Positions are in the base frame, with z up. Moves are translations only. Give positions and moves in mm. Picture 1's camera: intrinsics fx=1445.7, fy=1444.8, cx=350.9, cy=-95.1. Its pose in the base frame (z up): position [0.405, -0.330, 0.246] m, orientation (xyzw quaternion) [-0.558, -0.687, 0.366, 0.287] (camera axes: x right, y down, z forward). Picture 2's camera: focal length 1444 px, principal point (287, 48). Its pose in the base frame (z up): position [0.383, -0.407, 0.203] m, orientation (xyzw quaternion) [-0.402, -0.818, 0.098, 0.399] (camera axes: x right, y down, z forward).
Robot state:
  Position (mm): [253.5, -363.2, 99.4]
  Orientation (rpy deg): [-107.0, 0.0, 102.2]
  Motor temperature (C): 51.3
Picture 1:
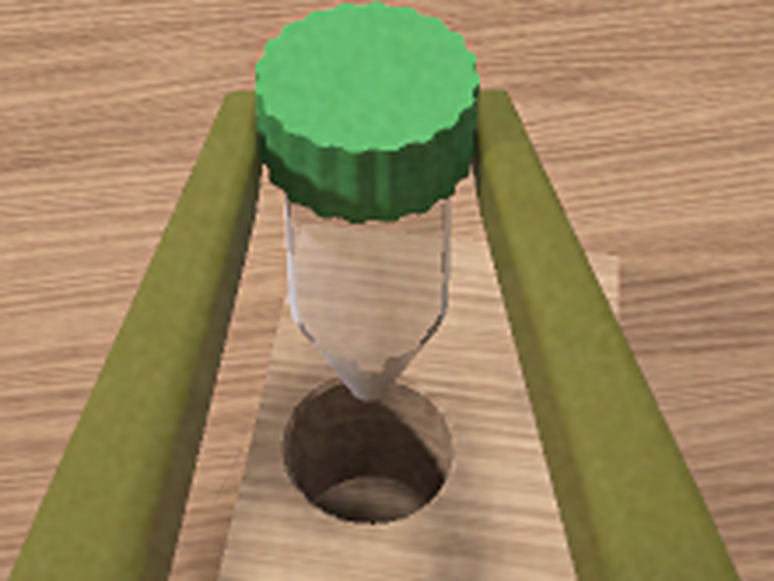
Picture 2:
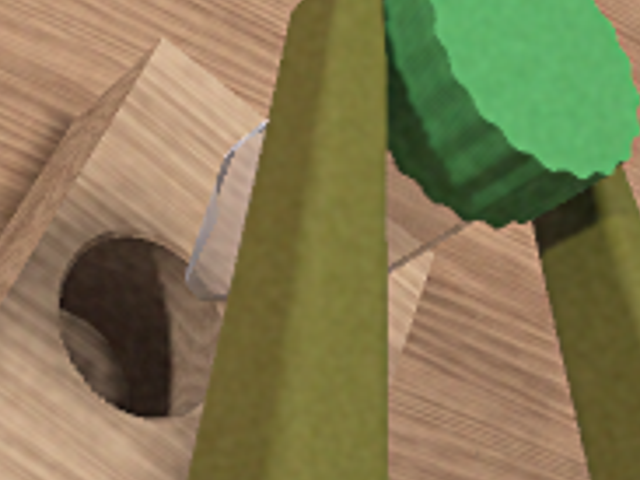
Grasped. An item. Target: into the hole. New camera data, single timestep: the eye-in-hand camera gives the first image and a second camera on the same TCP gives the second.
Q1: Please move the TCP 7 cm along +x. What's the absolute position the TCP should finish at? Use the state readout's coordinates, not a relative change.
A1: [323.5, -363.2, 99.4]
